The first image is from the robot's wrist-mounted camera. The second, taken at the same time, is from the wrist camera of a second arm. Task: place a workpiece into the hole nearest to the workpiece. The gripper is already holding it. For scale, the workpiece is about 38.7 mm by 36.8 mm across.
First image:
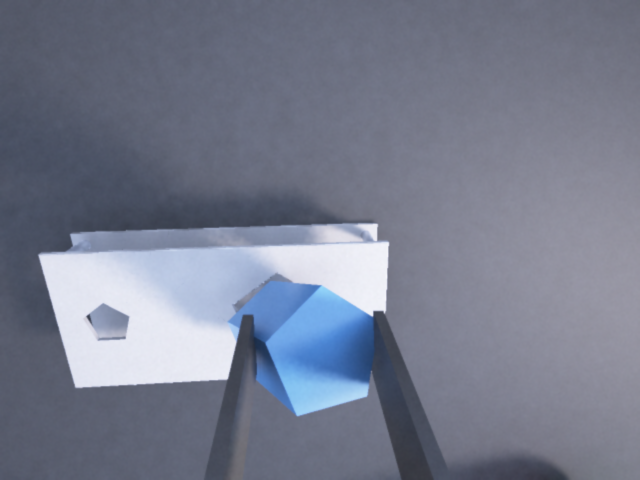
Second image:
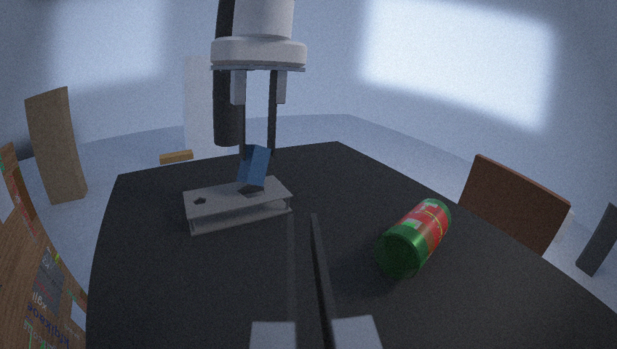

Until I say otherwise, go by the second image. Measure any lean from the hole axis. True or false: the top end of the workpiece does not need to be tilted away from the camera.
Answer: True

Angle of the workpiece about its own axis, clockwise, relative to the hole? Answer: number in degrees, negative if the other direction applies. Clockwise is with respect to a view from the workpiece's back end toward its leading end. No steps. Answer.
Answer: 1

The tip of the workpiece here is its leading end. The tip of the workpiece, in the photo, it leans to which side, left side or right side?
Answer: left

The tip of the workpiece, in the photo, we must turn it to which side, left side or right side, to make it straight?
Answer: right

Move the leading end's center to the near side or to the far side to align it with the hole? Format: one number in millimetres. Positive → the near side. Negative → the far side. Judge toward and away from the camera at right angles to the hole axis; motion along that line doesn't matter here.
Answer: 0

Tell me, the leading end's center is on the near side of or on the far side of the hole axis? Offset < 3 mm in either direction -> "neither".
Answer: neither

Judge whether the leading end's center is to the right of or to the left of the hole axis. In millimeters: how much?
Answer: left, 1 mm

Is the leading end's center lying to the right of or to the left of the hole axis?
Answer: left
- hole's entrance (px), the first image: (279,315)
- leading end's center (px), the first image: (274,329)
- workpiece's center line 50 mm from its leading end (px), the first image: (326,350)
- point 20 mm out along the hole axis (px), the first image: (277,341)
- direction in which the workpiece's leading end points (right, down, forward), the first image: [-0.43, 0.06, 0.90]
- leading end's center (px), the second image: (250,184)
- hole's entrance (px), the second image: (251,190)
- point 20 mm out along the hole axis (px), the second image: (251,177)
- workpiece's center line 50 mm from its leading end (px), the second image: (258,148)
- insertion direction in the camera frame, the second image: [-0.09, 0.90, 0.44]
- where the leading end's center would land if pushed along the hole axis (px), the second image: (250,190)
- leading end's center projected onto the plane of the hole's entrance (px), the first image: (275,315)
